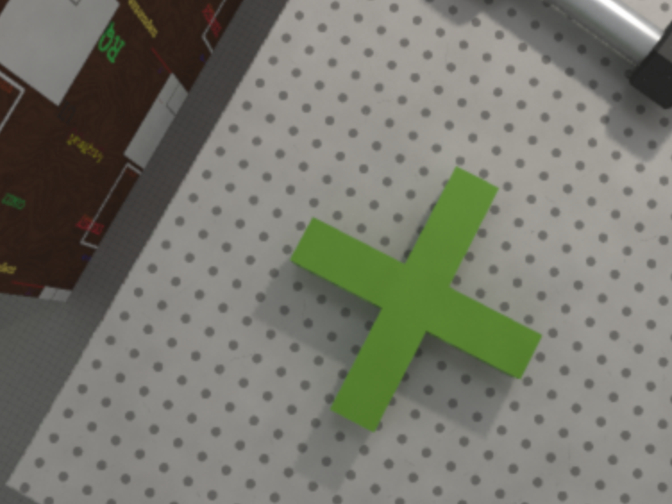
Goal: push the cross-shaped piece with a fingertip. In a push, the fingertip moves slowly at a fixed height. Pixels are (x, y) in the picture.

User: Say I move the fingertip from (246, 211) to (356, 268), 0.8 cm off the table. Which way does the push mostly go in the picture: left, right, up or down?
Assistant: right

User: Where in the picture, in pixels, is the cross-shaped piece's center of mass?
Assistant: (414, 298)

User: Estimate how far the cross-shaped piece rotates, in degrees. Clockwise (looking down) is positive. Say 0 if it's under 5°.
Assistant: 0
